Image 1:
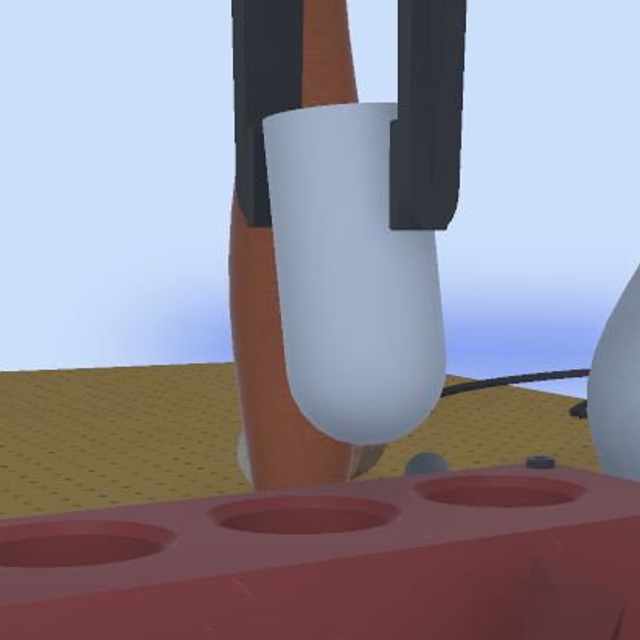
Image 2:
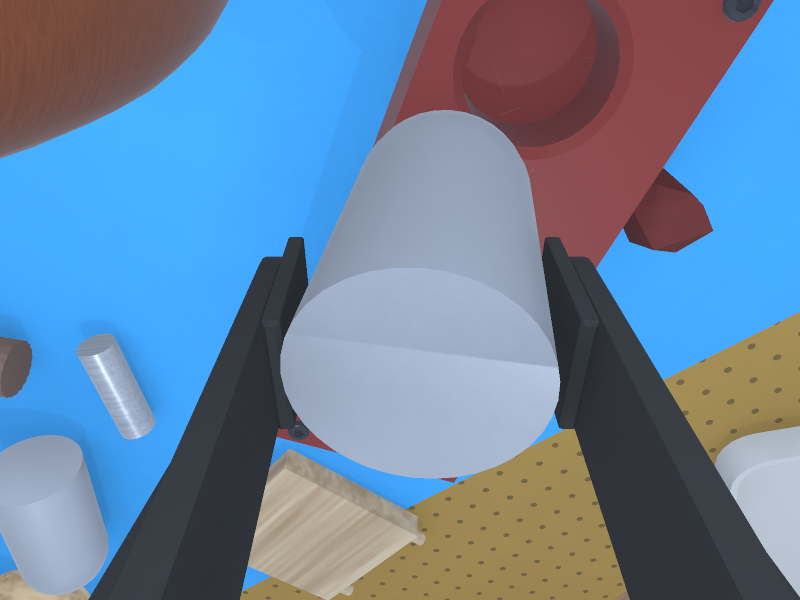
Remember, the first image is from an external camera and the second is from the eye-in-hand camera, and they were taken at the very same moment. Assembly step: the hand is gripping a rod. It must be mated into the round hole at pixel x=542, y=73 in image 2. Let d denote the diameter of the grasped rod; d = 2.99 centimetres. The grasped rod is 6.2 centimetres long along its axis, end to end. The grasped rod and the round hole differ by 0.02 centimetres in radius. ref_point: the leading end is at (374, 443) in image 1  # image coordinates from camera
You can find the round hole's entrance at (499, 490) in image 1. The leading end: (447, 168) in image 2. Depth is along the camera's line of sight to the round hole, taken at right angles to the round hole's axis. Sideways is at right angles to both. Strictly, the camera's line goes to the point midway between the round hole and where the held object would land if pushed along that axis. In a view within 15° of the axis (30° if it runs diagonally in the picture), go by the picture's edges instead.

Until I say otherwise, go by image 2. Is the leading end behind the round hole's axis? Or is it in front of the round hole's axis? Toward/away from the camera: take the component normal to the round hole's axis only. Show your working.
Image 2: leading end at (447, 168), round hole at (542, 73)
Image 1: leading end at (374, 443), round hole at (499, 490)
Let g be the gap along the axis, d the offset away from image 2's camera, and s the offset to the right in image 2
s ≈ -23.2 mm
In image 2 it looks 0.9 mm out along the axis: 0.31 g + 0.91 d + 0.29 s = 0.9
In image 1 it looks 8.4 mm out along the axis: 0.98 g - 0.18 d - 0.01 s = 8.4
Solving: g = 9.3 mm, d = 5.2 mm
Answer: Behind
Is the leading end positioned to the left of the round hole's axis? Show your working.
Leading end at (447, 168), round hole at (542, 73)
Gap along the axis ≈ 9.2 mm
Pushed straight in, it lands at (444, 152)
Its miss has a component of 121.3 px to the left
Scale that way ≈ 5.23 px/mm
Offset = 121.3 / 5.23 = 23.2 mm
Answer: Yes
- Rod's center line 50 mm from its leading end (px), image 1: (349, 177)
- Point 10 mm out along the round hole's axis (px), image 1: (500, 438)
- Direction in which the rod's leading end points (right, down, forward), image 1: [0.09, 1.00, 0.02]
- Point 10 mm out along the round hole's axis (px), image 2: (553, 87)
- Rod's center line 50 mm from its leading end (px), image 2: (425, 322)
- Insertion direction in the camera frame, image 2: [0.00, -0.56, 0.83]
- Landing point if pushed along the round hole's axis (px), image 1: (373, 491)
